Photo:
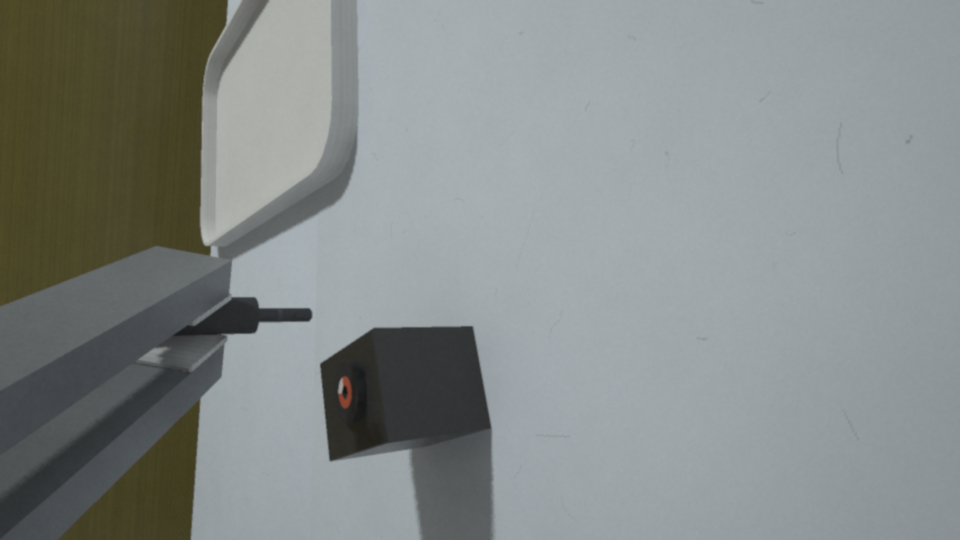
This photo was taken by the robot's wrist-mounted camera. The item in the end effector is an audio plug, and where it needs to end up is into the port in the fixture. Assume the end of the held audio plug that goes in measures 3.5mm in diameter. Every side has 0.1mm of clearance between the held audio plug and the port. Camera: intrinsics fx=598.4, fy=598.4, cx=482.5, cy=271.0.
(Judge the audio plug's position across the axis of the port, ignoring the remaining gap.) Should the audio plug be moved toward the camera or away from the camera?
away from the camera
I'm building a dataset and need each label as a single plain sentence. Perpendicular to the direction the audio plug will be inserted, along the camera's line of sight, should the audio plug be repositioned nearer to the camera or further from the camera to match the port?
It should be repositioned further from the camera.
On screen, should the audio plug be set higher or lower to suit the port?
lower
